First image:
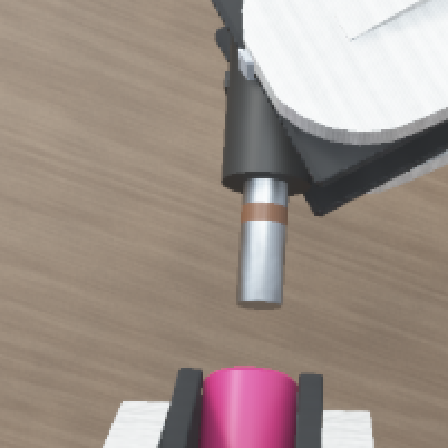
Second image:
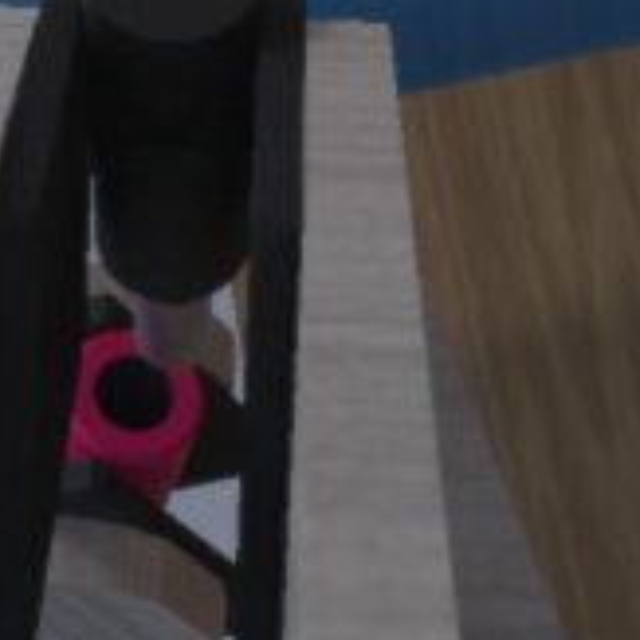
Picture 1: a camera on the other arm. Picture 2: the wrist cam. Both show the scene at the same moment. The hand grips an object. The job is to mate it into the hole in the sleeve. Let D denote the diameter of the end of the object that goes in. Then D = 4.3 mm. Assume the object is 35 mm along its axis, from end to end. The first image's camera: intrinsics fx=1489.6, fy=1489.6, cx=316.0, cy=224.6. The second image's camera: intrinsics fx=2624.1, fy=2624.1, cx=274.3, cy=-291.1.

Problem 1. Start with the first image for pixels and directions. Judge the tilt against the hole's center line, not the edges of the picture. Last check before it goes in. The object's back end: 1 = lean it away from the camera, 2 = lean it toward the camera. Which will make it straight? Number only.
1

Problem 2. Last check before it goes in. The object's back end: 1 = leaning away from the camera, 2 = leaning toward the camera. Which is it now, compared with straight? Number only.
2
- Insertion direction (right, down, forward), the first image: [-0.04, 0.91, -0.42]
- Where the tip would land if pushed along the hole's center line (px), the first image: [254, 385]
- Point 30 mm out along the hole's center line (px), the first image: [269, 85]
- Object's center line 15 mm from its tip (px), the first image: [268, 147]
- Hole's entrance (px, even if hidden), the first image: [251, 381]
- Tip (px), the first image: [259, 305]

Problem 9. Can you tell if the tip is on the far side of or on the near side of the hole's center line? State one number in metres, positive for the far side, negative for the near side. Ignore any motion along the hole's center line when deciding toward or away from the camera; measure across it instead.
0.0010

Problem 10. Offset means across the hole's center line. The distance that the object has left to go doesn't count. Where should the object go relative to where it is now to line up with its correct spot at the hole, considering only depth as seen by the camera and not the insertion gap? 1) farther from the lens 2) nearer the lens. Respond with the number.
2
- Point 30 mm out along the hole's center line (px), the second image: [233, 117]
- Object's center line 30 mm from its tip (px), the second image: [173, 30]
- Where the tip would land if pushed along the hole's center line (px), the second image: [150, 399]
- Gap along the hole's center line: 0.0076 m
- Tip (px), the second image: [174, 337]
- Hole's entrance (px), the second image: [133, 393]

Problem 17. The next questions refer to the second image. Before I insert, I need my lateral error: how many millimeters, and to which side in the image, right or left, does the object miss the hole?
1.1 mm, right

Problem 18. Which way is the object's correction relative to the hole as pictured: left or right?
Left
